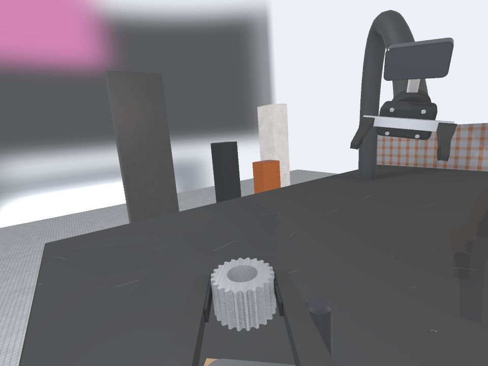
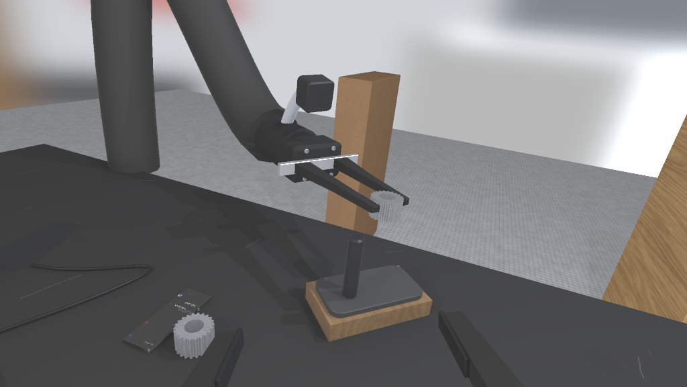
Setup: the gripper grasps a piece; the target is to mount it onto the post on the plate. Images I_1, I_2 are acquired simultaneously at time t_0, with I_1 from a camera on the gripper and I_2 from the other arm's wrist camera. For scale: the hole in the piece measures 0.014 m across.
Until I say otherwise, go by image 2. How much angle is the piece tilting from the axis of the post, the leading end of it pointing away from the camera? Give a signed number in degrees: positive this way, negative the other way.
-1
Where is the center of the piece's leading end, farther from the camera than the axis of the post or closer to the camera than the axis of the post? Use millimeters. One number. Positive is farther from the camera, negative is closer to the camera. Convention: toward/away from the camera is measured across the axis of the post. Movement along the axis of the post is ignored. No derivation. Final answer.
+32.2
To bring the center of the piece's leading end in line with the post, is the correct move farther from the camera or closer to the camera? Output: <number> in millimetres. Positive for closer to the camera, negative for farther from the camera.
+32.2
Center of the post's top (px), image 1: (318, 302)
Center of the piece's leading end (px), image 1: (245, 307)
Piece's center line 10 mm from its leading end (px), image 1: (243, 288)
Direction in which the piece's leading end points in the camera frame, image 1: [0.08, 0.97, 0.21]
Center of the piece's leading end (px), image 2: (384, 215)
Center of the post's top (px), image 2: (356, 236)
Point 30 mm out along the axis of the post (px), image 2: (361, 203)
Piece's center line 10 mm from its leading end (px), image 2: (385, 204)
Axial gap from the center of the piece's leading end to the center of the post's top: 7.5 mm
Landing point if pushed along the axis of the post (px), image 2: (383, 222)
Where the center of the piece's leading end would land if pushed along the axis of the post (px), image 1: (246, 321)
